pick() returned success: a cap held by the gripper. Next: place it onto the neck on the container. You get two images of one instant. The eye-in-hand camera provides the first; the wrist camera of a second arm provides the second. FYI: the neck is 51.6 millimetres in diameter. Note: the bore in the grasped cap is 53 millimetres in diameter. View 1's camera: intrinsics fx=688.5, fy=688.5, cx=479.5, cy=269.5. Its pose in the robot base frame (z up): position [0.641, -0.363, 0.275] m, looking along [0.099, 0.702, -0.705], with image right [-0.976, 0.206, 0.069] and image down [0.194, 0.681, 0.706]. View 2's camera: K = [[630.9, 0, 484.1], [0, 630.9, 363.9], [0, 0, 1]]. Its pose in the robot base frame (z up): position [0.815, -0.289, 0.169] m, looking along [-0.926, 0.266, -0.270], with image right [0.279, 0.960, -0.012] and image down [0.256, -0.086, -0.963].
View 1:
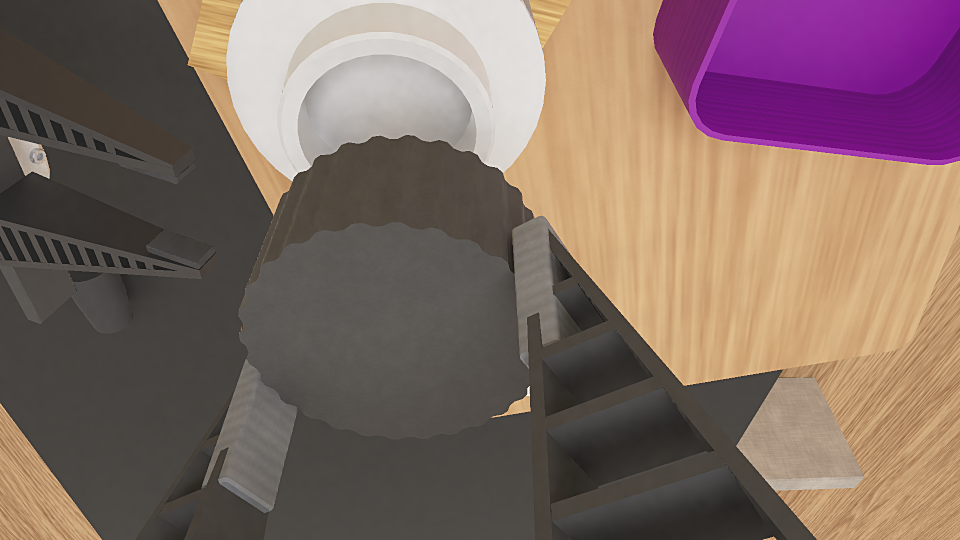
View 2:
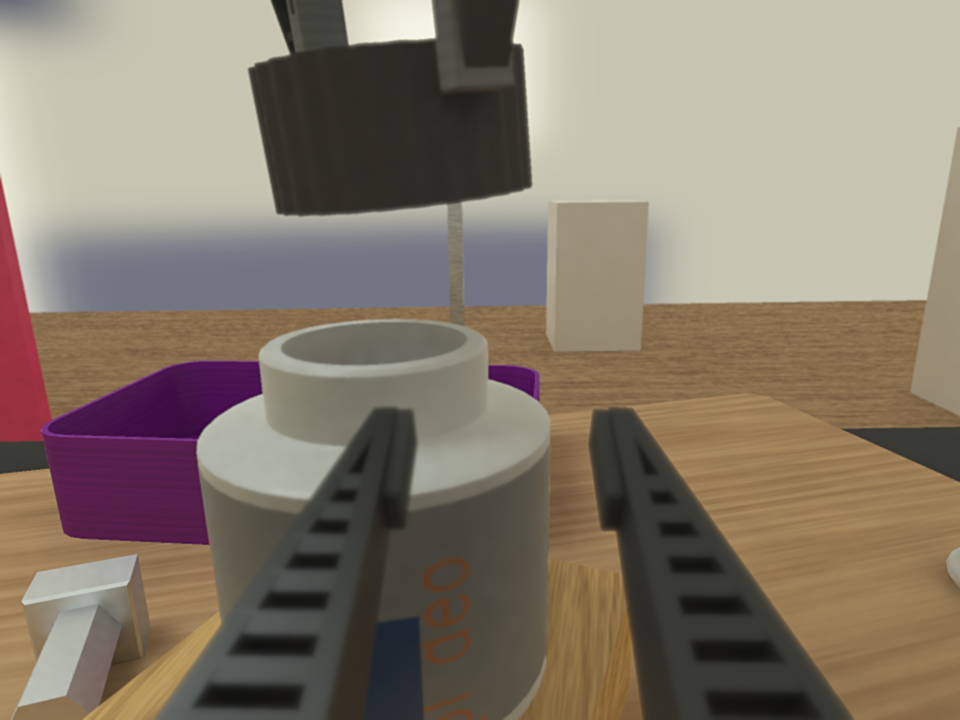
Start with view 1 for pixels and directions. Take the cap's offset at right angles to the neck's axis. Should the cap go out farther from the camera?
No
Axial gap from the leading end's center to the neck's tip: 0.032 m
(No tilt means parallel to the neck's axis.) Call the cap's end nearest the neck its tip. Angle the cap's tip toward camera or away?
toward
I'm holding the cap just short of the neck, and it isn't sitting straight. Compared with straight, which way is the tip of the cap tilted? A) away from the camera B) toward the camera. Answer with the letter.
A
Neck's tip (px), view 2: (376, 340)
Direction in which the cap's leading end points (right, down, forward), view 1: [0.00, -0.65, 0.76]
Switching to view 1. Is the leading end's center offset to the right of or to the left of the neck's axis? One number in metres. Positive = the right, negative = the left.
0.005
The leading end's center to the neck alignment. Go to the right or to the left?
Left
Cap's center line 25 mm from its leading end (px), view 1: (397, 335)
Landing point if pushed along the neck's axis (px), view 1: (408, 163)
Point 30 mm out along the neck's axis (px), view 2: (368, 206)
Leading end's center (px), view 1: (407, 252)
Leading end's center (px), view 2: (406, 197)
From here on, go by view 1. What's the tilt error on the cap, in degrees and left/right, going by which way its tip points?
4° right
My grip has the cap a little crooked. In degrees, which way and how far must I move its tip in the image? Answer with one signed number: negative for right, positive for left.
4°
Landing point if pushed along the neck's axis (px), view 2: (412, 335)
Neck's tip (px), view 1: (388, 136)
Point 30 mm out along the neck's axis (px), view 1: (384, 218)
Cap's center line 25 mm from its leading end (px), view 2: (390, 75)
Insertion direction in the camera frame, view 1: [-0.07, -0.71, 0.71]
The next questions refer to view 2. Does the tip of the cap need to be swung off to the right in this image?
No.
